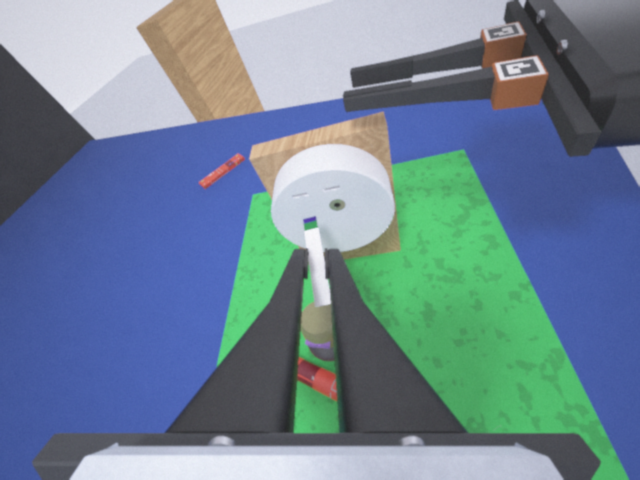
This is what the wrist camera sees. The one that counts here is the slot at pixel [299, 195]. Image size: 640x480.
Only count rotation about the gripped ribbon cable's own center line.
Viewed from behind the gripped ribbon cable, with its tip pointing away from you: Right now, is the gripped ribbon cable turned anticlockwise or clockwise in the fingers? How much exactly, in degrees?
anticlockwise, 13°

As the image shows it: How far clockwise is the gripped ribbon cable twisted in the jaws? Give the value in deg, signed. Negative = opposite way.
-13
